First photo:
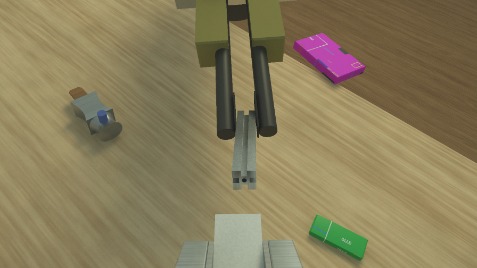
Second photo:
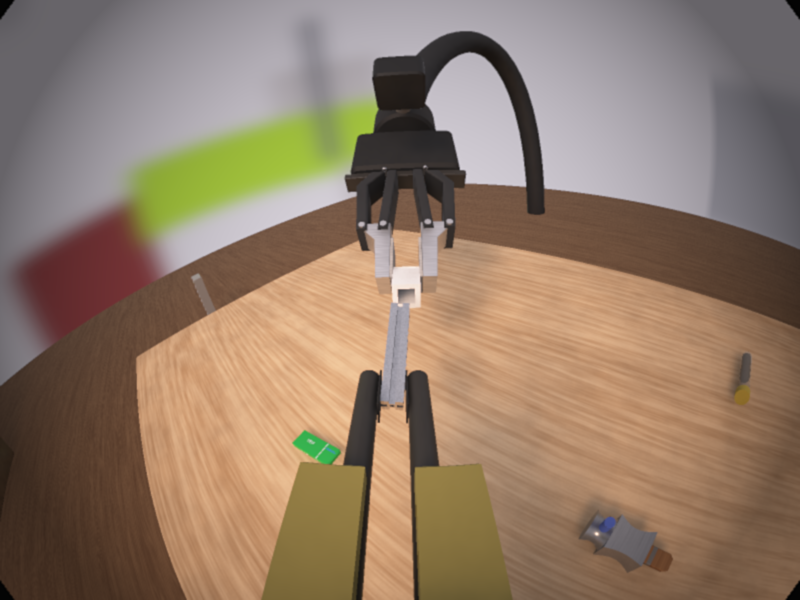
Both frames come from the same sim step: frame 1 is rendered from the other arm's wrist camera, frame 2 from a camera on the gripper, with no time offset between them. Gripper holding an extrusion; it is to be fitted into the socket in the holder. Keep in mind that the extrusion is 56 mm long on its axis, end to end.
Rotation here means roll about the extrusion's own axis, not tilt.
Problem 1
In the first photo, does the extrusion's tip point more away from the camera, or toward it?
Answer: Toward

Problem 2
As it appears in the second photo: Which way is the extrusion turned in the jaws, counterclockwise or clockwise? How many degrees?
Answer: 1° counterclockwise
